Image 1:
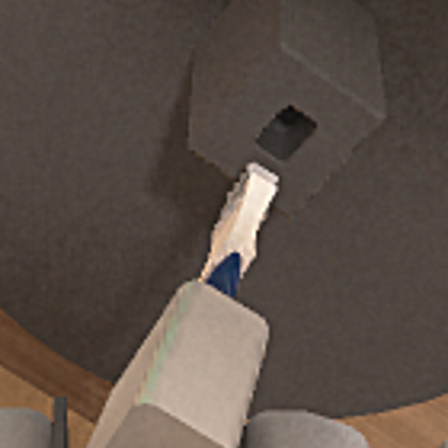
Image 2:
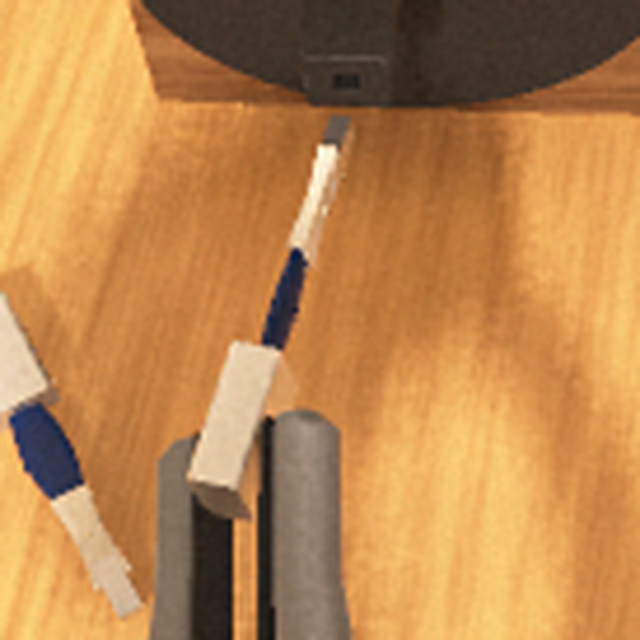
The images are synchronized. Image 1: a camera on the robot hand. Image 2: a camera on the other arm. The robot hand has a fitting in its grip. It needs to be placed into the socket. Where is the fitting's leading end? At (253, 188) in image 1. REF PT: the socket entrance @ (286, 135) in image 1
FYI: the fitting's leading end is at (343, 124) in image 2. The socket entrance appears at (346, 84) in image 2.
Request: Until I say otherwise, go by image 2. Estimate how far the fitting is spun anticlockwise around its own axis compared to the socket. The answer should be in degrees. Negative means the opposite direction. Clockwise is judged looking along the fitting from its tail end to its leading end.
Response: 7

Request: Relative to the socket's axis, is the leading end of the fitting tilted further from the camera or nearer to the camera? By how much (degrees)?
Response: 2° further

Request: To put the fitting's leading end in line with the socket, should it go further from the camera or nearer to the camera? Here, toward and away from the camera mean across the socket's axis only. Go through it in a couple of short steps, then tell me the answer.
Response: Image 2: leading end at (343, 124), socket at (346, 84)
Image 1: leading end at (253, 188), socket at (286, 135)
Let g be the gap along the axis, d the offset away from image 2's camera, and s the offset to the right in image 2
s ≈ 0.1 mm
In image 2 it looks 4.9 mm out along the axis: 0.87 g + 0.5 d = 4.9
In image 1 it looks -2.6 mm across the axis (right is positive): -0.72 d + 0.7 s = -2.6
Solving: g = 3.5 mm, d = 3.7 mm
=> Nearer

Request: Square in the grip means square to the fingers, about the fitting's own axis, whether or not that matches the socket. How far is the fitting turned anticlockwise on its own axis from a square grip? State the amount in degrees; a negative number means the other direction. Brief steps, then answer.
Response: Across its leading end, its midline runs from (333, 122) to (353, 125)
Square in the fingers, that would run from (335, 125) to (351, 122)
So it's rolled about 30° clockwise
=> -30

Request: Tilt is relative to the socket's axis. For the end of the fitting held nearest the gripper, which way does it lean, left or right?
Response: left

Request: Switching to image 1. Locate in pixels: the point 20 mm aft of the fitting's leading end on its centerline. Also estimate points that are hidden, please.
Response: (217, 285)

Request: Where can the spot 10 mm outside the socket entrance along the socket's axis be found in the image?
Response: (287, 198)

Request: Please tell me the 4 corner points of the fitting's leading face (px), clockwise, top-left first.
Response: (251, 159), (280, 177), (254, 215), (226, 198)

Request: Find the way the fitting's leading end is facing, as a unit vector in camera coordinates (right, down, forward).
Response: [0.20, -0.39, 0.90]

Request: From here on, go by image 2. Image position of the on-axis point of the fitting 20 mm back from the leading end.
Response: (297, 265)

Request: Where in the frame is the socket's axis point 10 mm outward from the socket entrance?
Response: (340, 157)

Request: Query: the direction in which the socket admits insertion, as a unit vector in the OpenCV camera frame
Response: [0.05, -0.83, 0.56]

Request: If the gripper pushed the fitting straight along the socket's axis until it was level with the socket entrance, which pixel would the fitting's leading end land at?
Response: (345, 99)

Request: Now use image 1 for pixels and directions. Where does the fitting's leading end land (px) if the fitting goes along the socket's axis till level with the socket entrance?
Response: (253, 166)

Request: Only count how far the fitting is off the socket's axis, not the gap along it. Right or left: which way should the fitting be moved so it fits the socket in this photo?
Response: right

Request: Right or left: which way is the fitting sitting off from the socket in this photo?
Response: left
